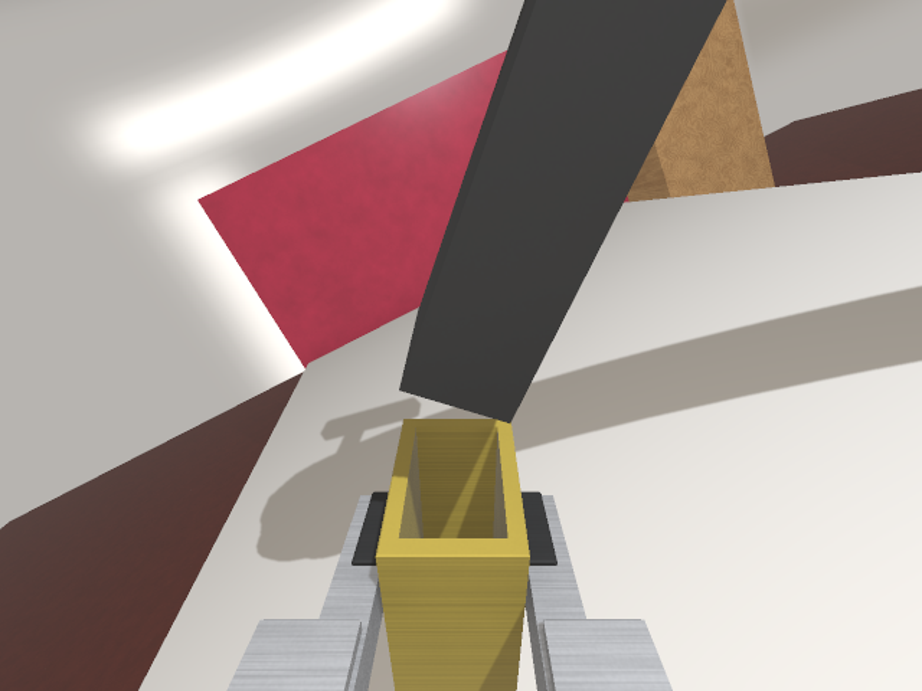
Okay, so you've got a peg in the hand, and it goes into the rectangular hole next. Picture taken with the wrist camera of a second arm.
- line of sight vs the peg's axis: 62°
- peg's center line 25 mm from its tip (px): (495, 266)
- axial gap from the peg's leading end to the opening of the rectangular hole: 30.6 mm
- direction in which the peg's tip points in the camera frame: [-0.34, 0.83, 0.44]
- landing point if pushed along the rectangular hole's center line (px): (458, 456)
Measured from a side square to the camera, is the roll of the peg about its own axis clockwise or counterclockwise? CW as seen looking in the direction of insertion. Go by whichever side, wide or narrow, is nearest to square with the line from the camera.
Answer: counterclockwise
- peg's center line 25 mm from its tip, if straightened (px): (456, 260)
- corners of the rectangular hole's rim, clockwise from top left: (416, 427), (497, 427), (508, 538), (398, 538)
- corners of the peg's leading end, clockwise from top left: (417, 312), (498, 338), (510, 423), (398, 390)
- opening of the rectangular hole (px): (455, 474)
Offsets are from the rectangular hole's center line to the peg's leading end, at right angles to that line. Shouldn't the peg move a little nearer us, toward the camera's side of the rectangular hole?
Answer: Yes
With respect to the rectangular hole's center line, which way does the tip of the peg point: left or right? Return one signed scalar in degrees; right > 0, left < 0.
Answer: -20
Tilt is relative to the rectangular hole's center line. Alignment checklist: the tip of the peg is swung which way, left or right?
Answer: left
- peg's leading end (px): (457, 360)
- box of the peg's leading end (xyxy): [398, 312, 510, 423]
